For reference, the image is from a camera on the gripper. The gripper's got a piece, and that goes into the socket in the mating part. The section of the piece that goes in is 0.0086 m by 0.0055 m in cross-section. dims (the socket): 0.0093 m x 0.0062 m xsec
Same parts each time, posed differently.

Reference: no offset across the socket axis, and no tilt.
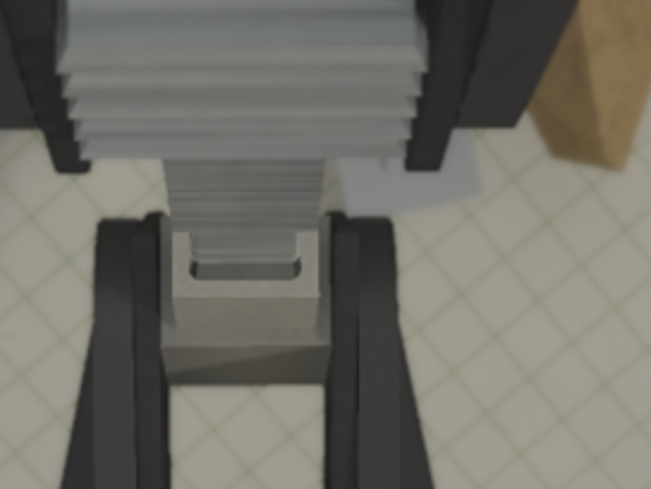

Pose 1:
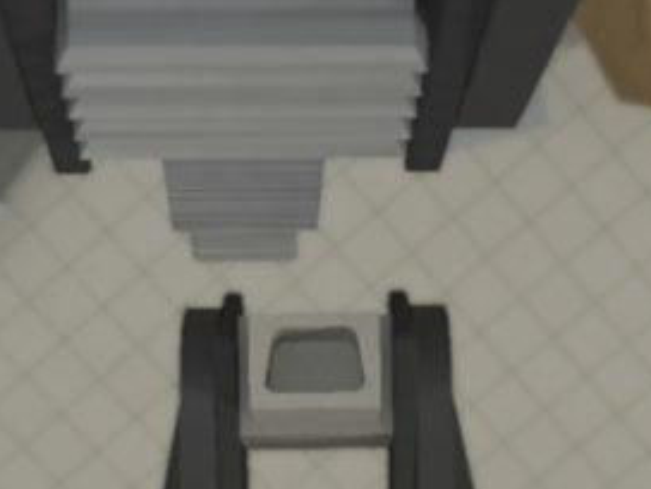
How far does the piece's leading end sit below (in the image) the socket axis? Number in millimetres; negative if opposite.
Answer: -7

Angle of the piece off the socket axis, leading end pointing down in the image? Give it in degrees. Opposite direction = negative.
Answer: 6

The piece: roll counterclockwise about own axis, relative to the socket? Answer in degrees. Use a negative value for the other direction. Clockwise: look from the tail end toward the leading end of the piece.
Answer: 0

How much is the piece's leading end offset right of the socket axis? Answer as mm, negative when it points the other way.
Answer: -5

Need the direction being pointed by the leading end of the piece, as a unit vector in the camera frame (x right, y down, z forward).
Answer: [-0.01, 0.20, 0.98]

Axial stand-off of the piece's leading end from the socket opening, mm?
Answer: Can't tell exactly from nearly end-on: roughly 11 to 27 mm. A look from the side would help.
